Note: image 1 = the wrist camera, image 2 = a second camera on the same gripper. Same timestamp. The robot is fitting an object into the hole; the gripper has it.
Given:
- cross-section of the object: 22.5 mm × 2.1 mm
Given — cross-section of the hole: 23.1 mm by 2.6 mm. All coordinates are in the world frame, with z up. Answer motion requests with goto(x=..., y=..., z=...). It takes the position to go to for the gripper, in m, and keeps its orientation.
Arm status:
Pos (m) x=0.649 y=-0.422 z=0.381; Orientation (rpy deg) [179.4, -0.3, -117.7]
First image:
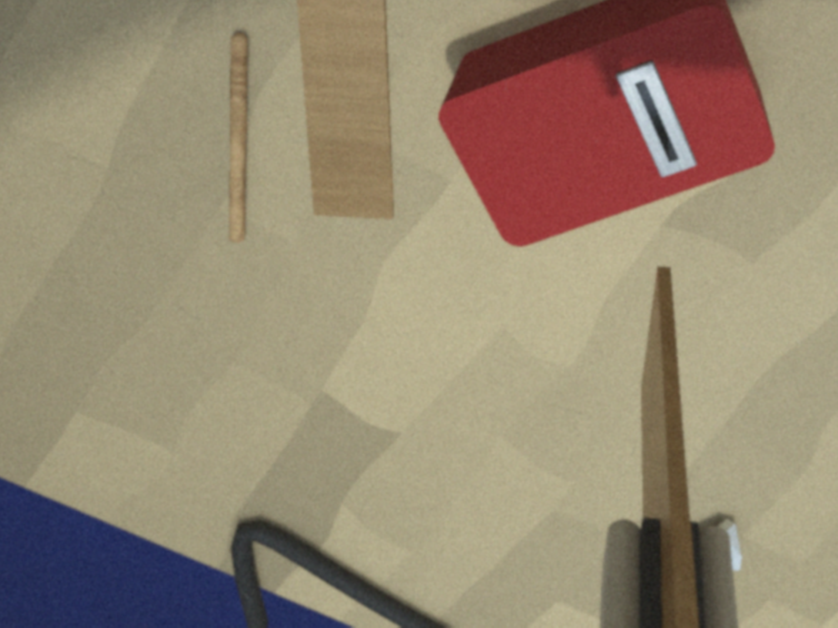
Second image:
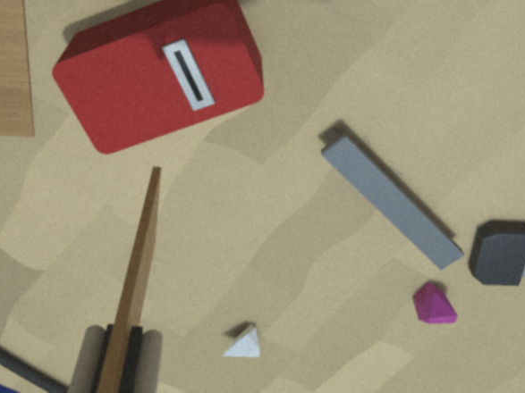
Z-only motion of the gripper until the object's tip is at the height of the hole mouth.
goto(x=0.649, y=-0.422, z=0.295)

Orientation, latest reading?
[179.4, -0.3, -117.7]
